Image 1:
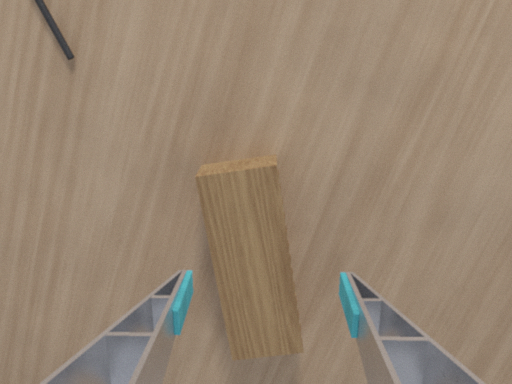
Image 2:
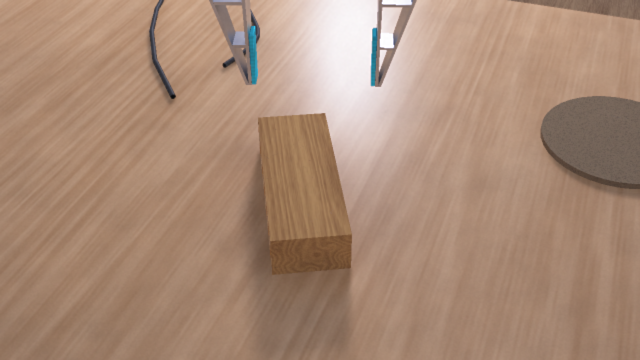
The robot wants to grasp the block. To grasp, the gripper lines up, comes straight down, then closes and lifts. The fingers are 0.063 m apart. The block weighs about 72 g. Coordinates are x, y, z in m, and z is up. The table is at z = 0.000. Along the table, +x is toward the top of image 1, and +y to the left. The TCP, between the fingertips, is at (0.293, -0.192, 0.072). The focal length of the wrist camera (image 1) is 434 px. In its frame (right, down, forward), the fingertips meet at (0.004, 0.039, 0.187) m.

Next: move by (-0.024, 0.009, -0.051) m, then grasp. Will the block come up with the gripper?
Yes.

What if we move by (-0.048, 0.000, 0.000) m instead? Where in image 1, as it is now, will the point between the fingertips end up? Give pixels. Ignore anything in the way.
(265, 373)

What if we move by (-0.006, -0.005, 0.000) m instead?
(276, 293)
